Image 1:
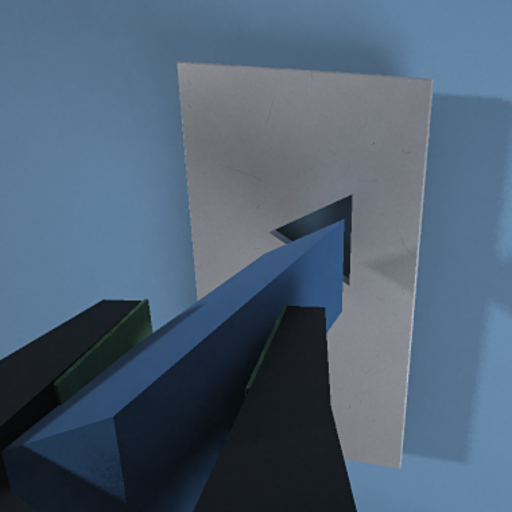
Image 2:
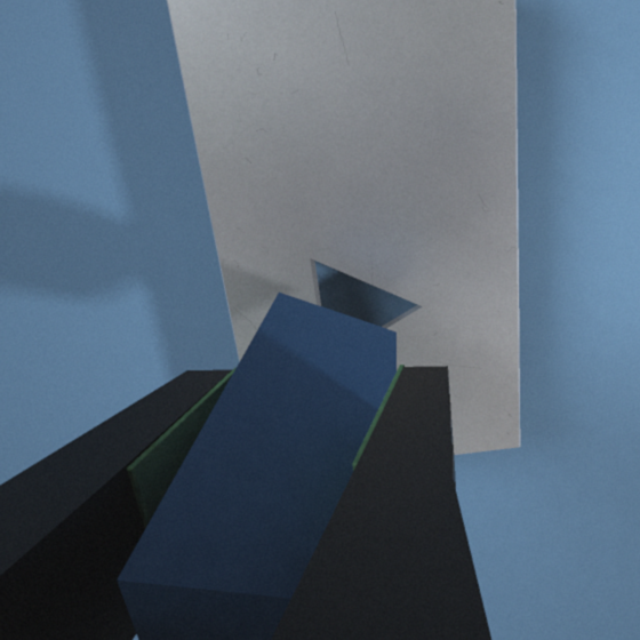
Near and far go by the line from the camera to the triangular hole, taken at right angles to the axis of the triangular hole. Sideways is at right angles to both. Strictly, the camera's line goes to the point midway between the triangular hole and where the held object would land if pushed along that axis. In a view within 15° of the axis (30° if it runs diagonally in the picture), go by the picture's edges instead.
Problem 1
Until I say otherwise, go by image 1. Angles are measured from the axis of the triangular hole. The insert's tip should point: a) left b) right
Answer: a
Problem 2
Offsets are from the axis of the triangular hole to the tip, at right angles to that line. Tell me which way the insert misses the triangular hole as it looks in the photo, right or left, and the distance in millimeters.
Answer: Right, 3 millimeters
